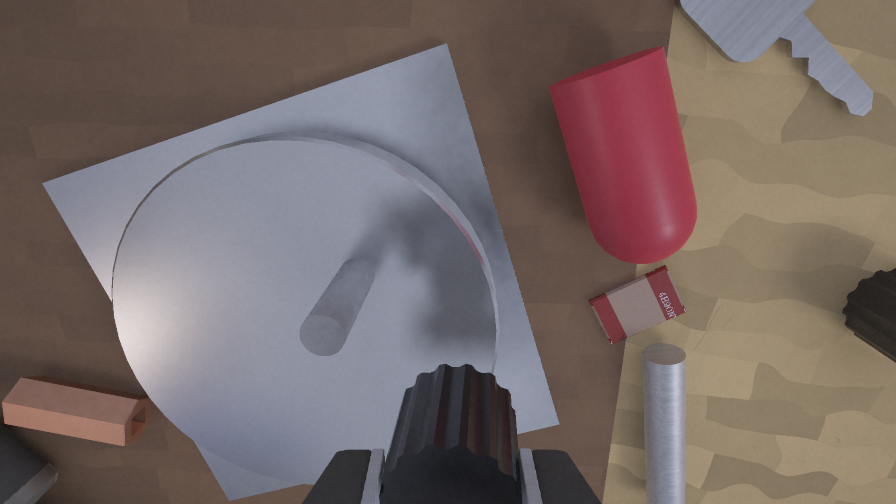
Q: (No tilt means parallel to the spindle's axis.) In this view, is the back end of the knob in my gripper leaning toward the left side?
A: Yes

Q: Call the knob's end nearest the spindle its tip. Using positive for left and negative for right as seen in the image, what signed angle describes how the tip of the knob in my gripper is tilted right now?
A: -2°

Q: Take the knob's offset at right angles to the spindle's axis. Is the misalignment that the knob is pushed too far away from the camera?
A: Yes

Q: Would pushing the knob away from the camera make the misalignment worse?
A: Yes

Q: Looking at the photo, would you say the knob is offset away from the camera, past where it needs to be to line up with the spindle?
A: Yes

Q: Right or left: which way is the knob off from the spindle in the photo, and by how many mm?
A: Right, 29.3 mm
